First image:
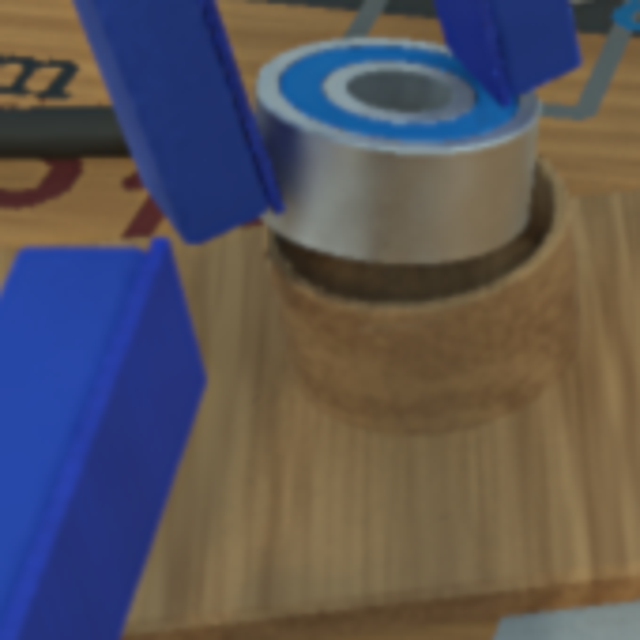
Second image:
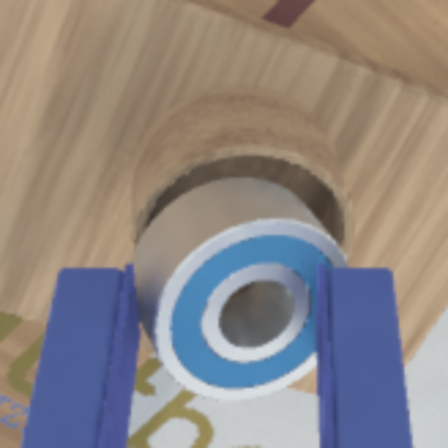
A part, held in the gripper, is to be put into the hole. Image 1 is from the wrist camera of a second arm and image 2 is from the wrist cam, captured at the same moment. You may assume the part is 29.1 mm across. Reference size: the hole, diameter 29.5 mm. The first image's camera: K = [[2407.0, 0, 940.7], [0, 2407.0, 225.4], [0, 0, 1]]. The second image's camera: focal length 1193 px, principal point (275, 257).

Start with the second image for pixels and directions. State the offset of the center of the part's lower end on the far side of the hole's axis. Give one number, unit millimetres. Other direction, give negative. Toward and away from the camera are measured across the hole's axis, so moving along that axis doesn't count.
1.1
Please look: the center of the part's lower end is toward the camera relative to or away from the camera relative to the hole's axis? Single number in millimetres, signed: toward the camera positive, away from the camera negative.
-1.1
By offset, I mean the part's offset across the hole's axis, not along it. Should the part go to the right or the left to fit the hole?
It should go to the right.
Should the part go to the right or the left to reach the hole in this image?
The right
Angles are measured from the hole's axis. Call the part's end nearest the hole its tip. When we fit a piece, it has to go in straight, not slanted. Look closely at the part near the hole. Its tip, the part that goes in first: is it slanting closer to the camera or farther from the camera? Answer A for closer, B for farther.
B
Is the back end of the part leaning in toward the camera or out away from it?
toward
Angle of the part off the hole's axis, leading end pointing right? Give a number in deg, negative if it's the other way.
-15
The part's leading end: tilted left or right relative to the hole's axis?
Left
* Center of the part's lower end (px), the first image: (391, 200)
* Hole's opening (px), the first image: (417, 213)
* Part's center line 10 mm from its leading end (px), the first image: (398, 114)
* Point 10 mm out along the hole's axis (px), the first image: (406, 139)
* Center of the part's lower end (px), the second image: (226, 268)
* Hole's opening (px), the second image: (245, 241)
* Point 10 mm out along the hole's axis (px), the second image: (252, 284)
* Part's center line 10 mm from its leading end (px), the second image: (250, 304)
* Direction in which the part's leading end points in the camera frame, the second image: [-0.36, -0.49, 0.79]
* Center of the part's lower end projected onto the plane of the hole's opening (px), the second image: (223, 250)
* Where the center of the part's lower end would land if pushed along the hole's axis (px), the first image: (395, 230)
